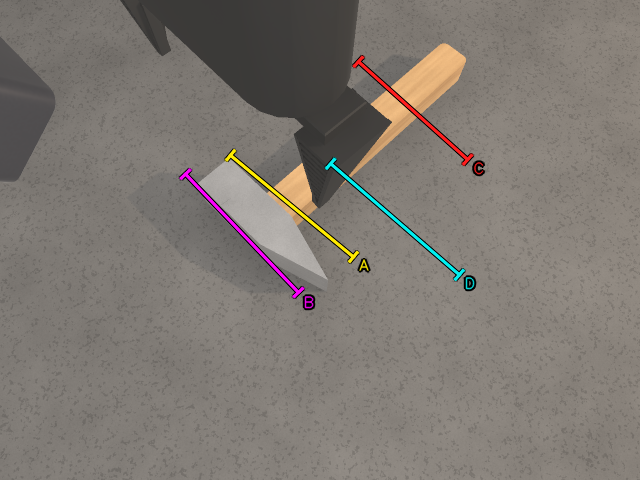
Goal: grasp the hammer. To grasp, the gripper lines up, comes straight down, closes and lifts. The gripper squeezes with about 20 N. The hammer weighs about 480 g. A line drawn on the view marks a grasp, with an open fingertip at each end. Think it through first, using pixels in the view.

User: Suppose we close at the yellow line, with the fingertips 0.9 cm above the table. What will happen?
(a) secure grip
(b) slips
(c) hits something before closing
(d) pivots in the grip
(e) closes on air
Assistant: Open fingertips: [230, 155] and [353, 256]
Way in: clear.
The fingers overlap it by 1.0 cm from their tips.
Width at the pads: 2.3 cm
Once gripped, the pads press on it head-on.
Weight: about 480 g
Center of mass: [272, 210], 1.3 cm horizontally from the middle of where it's gripped
The pads can hold that.
Answer: a
